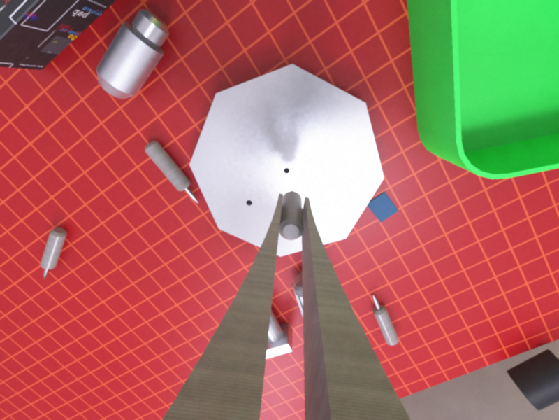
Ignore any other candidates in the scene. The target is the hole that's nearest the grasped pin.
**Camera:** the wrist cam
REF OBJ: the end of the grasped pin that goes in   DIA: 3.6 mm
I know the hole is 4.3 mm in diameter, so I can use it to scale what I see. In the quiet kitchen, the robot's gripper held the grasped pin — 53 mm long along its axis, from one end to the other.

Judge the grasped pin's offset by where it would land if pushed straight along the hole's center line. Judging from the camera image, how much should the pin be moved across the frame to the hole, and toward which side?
4.5 mm toward the left
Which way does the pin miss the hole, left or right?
right
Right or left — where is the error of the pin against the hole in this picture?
Right
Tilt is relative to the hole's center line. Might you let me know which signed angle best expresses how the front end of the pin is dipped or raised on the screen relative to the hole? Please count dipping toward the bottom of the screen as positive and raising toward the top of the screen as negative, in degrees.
-2°
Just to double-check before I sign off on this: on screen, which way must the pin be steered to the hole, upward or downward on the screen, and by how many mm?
Upward, 4.6 mm
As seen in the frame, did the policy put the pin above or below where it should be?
Below
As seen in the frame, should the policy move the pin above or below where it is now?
Above
